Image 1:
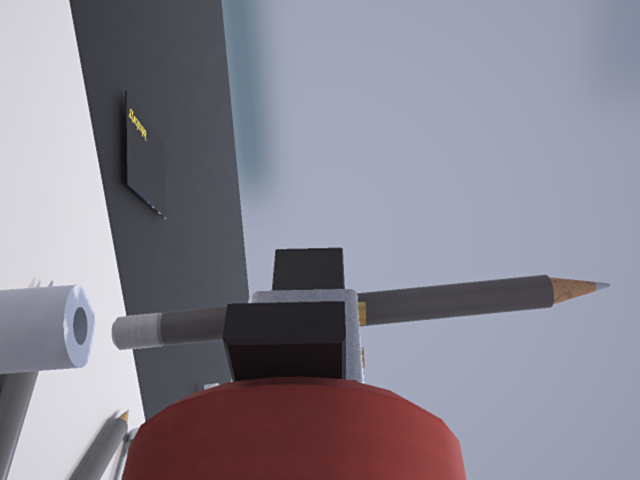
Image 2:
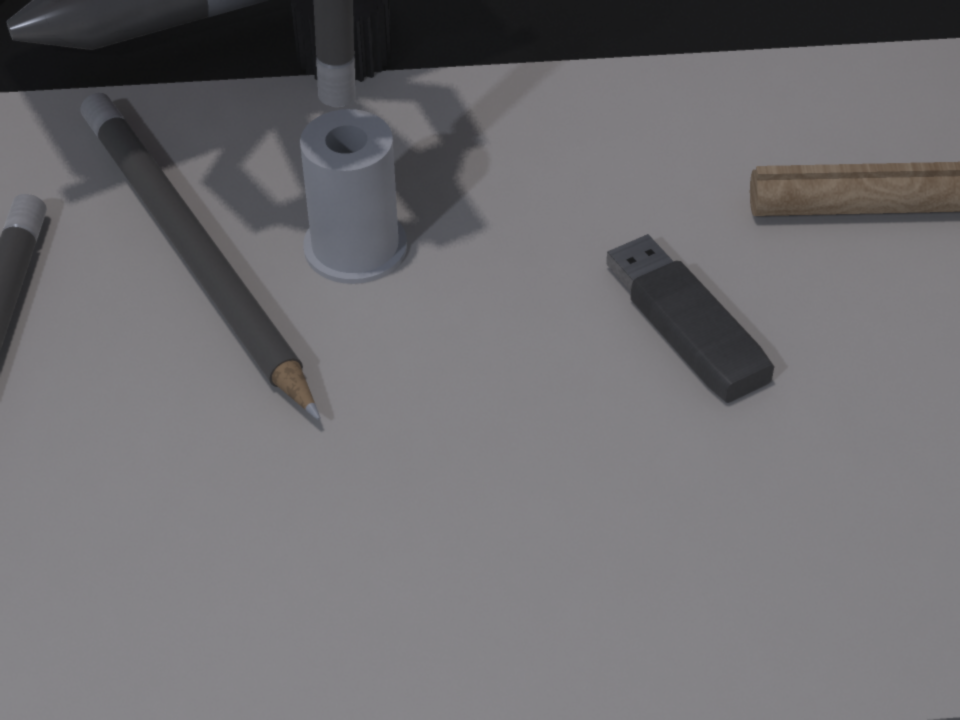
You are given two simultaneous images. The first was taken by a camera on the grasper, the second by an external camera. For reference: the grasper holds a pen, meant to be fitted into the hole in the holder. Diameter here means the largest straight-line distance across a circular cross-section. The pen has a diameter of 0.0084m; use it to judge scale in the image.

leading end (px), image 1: (115, 333)
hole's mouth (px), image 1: (80, 325)
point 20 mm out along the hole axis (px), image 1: (158, 320)
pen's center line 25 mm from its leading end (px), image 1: (214, 324)
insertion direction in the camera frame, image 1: [-1.00, 0.07, -0.03]
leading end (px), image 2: (336, 98)
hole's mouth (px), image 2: (346, 139)
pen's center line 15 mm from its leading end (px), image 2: (334, 44)
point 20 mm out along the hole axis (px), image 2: (340, 70)
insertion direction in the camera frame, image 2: [0.01, 0.66, 0.75]
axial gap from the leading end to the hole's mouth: 9.7 mm
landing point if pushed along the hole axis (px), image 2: (339, 130)
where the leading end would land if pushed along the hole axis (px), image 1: (77, 336)
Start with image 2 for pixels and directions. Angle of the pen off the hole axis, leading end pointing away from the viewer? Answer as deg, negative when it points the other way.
-1
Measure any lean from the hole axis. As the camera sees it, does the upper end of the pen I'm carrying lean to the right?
Yes
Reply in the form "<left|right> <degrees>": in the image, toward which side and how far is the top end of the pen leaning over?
right 2
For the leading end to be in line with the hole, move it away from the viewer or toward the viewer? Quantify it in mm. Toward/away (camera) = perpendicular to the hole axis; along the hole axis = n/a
3.2 mm toward
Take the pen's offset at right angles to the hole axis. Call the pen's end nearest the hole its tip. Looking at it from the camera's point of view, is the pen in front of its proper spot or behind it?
behind
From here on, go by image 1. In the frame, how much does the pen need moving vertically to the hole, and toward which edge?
2.7 mm, toward the top edge
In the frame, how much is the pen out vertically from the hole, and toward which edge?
2.7 mm, toward the bottom edge
